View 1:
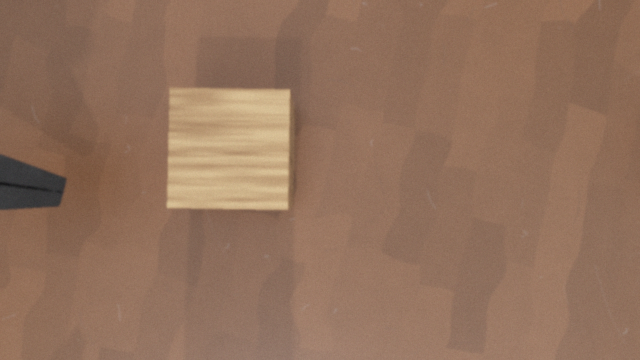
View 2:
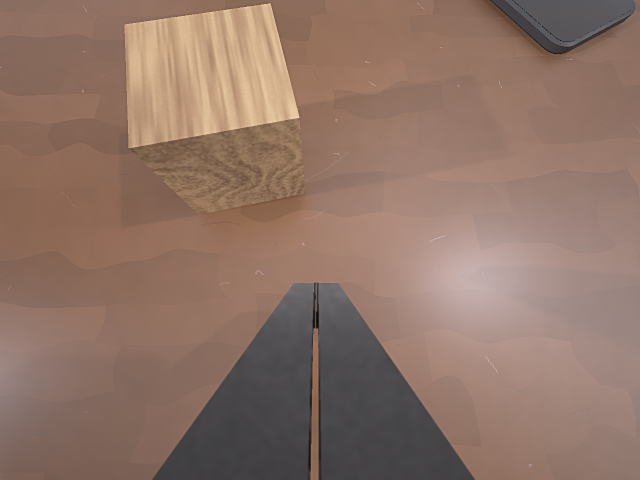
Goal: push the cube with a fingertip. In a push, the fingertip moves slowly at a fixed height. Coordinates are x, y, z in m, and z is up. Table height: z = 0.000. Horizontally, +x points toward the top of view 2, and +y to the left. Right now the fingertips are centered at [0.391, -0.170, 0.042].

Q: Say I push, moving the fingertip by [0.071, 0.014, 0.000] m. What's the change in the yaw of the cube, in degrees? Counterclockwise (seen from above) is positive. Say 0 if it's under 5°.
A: 16
